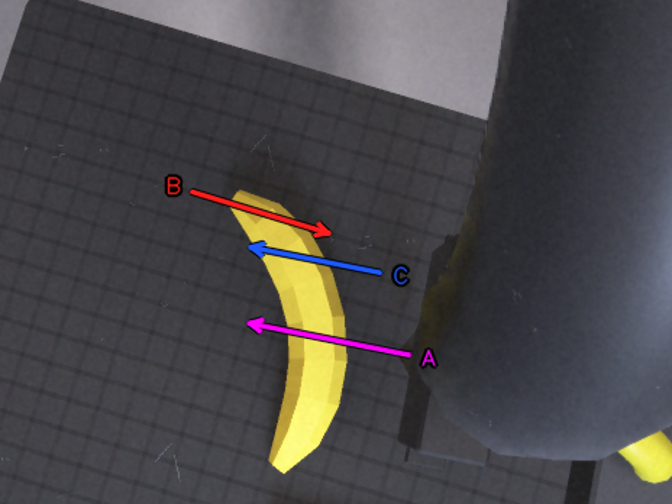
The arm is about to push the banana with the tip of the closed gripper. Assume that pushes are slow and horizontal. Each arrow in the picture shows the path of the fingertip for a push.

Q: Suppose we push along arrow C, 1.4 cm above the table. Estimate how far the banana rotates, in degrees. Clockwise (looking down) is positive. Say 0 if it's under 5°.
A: -26
